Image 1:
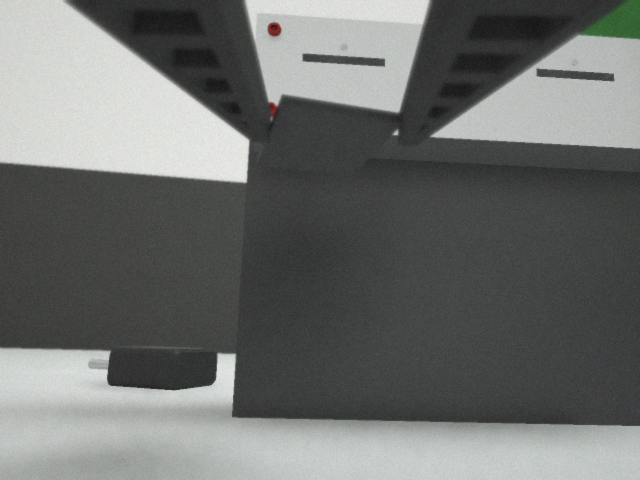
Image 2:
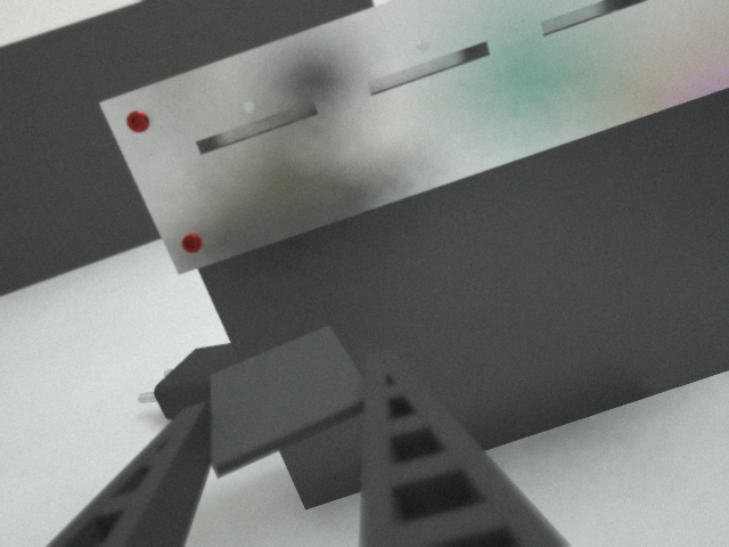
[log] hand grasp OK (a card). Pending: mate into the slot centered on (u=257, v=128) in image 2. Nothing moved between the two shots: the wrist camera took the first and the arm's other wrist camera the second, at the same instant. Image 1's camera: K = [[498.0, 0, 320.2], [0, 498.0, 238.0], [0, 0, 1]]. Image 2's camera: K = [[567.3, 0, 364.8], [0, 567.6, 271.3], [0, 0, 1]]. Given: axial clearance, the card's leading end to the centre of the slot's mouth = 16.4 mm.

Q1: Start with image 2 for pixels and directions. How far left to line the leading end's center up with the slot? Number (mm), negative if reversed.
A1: 2.3

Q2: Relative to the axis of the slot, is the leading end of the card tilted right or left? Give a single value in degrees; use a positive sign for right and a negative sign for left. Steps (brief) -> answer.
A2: Leading end at [272, 353]
30 mm back along its center line: [295, 429]
If it were straight, that would be at [257, 447]
The difference has a component of 38.8 px right
At about 7.11 px/mm, that's 38.8 / 7.11 = 5.5 mm
Its tail end leans asin(5.5 / 30) = 11° that way, so its leading end points left
=> -11

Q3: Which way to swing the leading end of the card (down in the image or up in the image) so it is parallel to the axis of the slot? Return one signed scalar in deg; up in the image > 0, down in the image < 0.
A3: 4

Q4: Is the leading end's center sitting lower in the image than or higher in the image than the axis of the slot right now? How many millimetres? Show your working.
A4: Leading end at [272, 353], slot at [257, 128]
Gap along the axis ≈ 16.4 mm
Pushed straight in, it lands at [278, 320]
Its miss has a component of 192.8 px down in the image
Scale that way ≈ 4.69 px/mm
Offset = 192.8 / 4.69 = 41.1 mm
=> lower, 41.1 mm
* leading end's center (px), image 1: [305, 166]
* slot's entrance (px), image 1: [343, 60]
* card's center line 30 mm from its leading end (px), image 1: [341, 113]
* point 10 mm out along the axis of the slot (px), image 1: [347, 40]
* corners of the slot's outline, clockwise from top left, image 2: [195, 141], [313, 100], [318, 114], [201, 154]
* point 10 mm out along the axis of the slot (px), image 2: [251, 131]
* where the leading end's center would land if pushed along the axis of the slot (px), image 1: [303, 186]

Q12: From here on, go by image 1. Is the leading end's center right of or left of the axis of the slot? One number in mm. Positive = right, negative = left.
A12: -5.4

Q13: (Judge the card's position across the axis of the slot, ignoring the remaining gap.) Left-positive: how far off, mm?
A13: 5.4 mm
